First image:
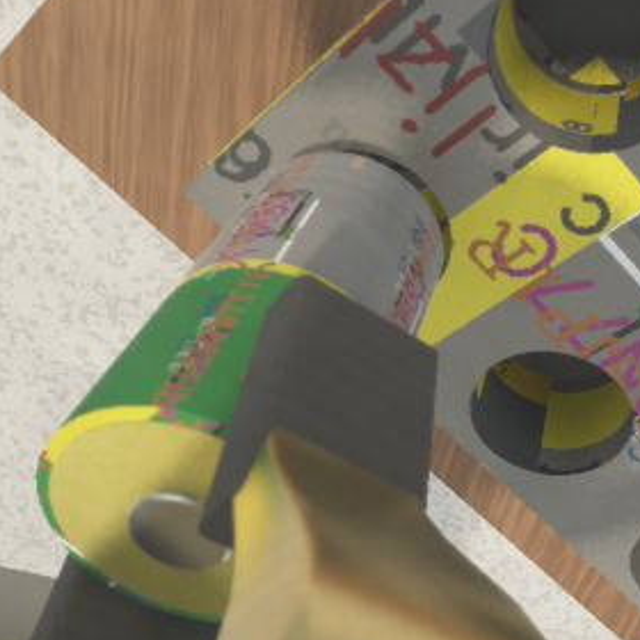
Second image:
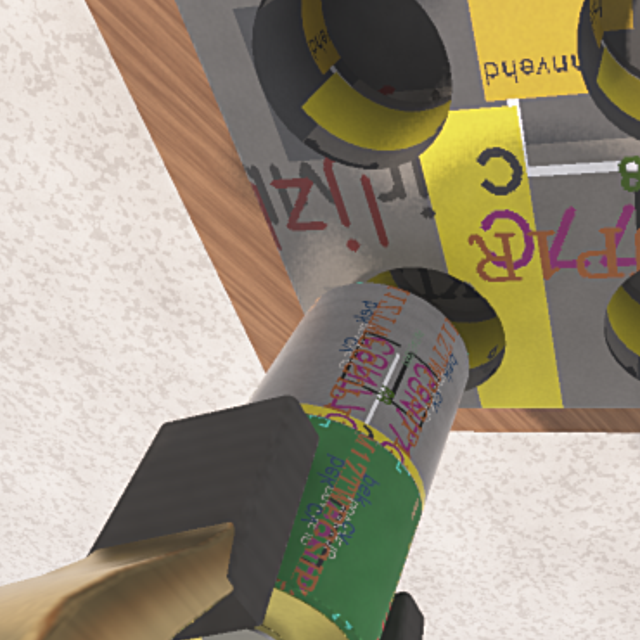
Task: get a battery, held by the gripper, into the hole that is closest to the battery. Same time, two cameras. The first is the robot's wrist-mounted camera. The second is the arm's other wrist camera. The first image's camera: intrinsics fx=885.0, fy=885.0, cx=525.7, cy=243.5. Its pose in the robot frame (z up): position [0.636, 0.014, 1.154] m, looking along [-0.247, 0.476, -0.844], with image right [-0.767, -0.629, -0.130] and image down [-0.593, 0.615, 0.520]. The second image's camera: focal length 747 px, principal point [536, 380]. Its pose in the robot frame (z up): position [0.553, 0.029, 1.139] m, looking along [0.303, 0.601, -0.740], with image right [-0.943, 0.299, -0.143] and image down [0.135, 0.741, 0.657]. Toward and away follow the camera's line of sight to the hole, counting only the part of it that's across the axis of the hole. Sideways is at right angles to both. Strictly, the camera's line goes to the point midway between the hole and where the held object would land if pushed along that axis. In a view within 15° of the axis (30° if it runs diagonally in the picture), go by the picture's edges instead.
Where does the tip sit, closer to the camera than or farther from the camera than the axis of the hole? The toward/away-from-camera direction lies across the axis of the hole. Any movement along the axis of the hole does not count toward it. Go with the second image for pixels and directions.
closer
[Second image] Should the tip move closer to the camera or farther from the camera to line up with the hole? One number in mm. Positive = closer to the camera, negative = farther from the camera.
-2.7
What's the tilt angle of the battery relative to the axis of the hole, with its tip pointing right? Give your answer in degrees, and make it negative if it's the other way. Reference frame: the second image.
+1
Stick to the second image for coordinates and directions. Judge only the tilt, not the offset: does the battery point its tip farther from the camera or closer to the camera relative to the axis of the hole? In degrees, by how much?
1° farther
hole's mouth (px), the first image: [362, 232]
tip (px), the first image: [346, 240]
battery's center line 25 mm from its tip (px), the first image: [295, 329]
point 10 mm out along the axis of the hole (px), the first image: [345, 261]
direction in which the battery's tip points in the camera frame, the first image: [0.12, -0.51, 0.85]
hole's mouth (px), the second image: [427, 334]
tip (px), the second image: [385, 354]
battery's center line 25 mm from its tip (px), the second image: [341, 445]
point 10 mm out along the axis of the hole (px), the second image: [414, 365]
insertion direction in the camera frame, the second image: [0.14, -0.66, 0.74]
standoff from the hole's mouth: 13.1 mm
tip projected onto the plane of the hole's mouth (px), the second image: [404, 314]
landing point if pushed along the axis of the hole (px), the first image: [368, 203]
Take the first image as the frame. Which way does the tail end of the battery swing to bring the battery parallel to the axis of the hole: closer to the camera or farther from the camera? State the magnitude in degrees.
1° farther
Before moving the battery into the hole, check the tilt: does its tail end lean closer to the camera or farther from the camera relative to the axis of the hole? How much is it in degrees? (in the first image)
1° closer
